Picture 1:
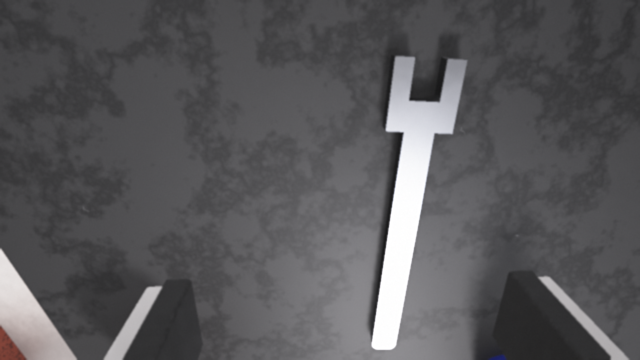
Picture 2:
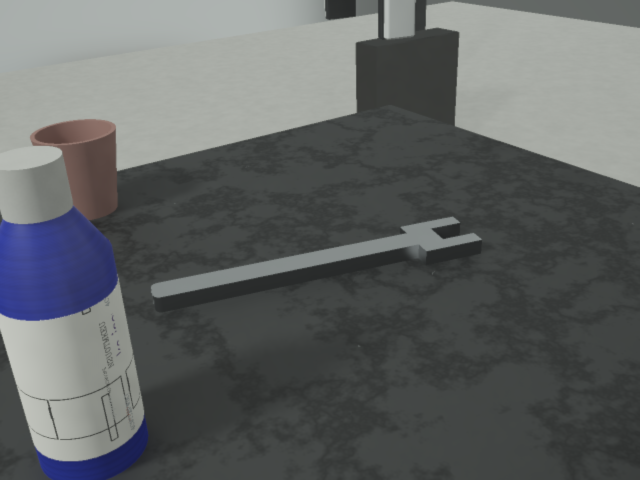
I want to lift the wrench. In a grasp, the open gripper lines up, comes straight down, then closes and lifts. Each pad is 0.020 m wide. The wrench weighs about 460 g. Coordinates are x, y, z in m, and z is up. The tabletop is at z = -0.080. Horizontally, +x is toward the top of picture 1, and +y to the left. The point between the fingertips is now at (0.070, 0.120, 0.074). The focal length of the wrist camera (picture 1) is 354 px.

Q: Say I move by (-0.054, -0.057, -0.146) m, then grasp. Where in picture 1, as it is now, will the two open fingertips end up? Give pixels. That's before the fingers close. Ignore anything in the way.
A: (347, 216) and (460, 213)

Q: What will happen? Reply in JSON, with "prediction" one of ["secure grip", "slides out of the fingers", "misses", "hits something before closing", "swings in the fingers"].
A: {"prediction": "secure grip"}
